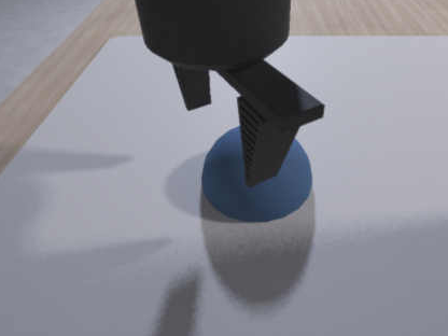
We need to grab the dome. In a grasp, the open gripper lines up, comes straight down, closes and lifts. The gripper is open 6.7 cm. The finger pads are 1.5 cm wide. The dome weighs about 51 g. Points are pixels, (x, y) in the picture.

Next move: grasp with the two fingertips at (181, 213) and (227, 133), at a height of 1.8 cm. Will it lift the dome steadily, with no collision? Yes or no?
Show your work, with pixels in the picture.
Way in: a finger hits the dome at (238, 127).
Answer: No
